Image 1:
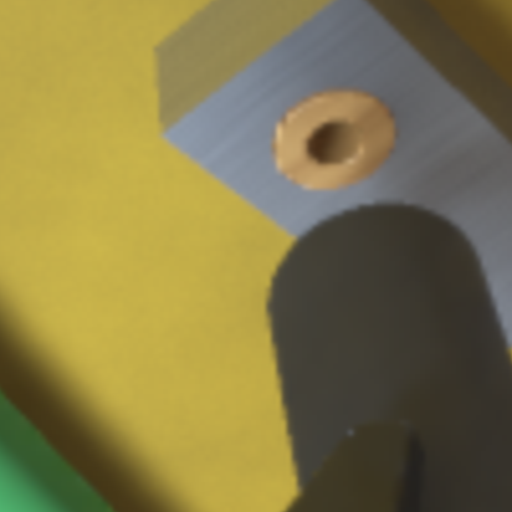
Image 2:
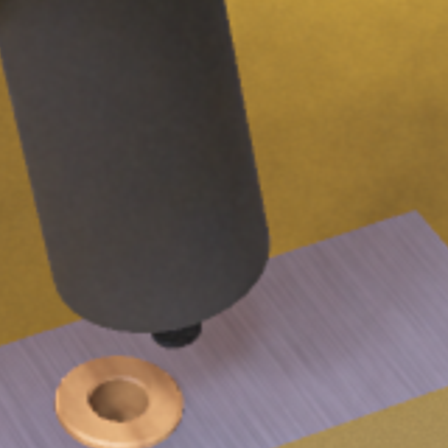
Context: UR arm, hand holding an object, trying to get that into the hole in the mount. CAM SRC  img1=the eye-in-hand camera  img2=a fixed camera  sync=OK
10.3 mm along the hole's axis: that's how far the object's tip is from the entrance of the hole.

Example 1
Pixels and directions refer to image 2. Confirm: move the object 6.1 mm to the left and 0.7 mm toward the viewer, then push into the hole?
No. Swing the object's tail end 11° to the right, pivoting on its leading end. Then make that move, and guide it straight in.
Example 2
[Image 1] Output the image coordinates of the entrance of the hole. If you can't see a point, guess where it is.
(335, 144)
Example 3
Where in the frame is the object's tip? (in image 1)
(362, 240)
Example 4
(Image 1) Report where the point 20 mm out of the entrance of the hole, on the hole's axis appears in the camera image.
(361, 265)
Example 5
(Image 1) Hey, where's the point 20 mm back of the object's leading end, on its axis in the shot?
(387, 344)
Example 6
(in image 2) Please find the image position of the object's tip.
(177, 331)
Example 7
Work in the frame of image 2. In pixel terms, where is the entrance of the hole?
(119, 398)
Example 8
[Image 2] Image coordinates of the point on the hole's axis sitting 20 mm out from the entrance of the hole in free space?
(125, 269)
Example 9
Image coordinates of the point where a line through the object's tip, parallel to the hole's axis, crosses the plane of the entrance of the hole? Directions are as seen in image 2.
(173, 396)
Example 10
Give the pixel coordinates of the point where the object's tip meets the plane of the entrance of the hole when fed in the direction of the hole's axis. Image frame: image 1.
(349, 180)
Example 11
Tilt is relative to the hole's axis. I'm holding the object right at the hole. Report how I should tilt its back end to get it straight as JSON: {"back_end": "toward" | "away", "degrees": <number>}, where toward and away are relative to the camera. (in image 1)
{"back_end": "away", "degrees": 11}
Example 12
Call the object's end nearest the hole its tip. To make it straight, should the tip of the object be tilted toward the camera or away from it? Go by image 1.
The tip should be tilted 11° toward the camera.
